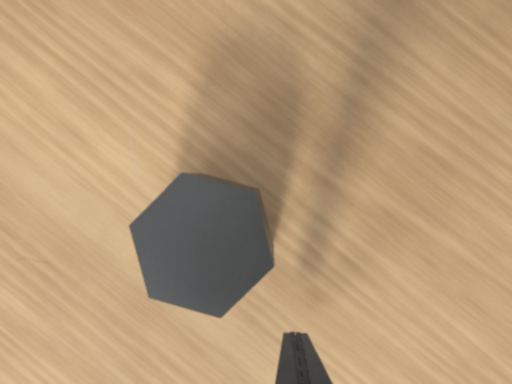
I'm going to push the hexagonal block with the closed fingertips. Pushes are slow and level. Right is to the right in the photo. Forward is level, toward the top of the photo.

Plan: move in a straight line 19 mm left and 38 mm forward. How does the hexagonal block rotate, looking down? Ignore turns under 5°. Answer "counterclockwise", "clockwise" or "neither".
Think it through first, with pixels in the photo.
The push goes from (294, 340) to (248, 247).
In the photo, it goes mostly up.
The center of mass is at (211, 235).
The push's line passes right of the center of mass.
Pushing up, right of the center of mass, turns it counterclockwise.
Answer: counterclockwise

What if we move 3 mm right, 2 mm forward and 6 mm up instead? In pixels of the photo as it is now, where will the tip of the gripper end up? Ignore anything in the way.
(303, 341)

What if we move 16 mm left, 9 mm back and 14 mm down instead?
(257, 345)
